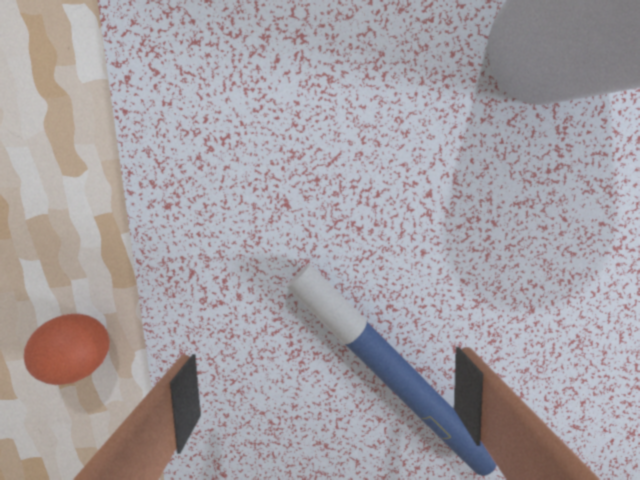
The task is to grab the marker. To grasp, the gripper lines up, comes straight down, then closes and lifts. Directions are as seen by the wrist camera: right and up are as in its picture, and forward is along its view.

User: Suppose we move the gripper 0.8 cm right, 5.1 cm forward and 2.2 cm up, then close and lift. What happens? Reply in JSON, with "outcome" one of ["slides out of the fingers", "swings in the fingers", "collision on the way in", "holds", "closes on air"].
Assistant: {"outcome": "holds"}

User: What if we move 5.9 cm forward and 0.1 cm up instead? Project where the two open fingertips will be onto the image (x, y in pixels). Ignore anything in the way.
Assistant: (241, 331) and (406, 326)

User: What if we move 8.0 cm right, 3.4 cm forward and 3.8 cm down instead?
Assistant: (410, 435) and (605, 430)

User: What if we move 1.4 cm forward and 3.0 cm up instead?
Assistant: (212, 288) and (438, 282)

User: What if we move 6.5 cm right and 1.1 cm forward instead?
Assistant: (387, 371) and (620, 365)

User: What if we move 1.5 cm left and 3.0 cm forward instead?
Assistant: (188, 353) and (388, 347)

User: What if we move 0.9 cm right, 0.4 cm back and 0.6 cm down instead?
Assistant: (223, 409) and (489, 402)

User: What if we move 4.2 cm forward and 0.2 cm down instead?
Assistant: (232, 347) and (416, 342)

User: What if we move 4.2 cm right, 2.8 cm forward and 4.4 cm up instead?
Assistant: (323, 249) and (525, 243)
